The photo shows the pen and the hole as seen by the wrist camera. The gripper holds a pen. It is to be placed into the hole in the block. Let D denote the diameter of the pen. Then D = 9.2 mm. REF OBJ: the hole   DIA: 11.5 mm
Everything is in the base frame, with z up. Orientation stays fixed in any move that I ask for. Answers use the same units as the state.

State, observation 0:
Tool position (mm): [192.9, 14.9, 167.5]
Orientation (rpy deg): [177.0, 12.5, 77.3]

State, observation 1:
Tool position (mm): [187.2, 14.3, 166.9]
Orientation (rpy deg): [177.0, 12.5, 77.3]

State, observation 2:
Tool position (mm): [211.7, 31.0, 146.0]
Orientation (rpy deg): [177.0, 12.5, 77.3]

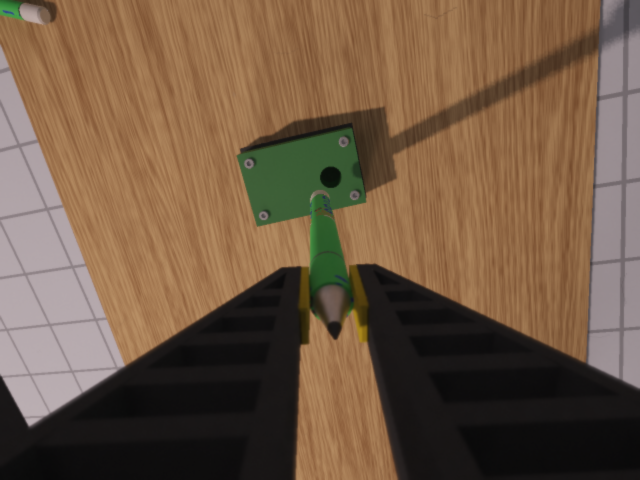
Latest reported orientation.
[177.0, 12.5, 77.3]
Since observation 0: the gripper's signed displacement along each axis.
[18.8, 16.1, -21.5]
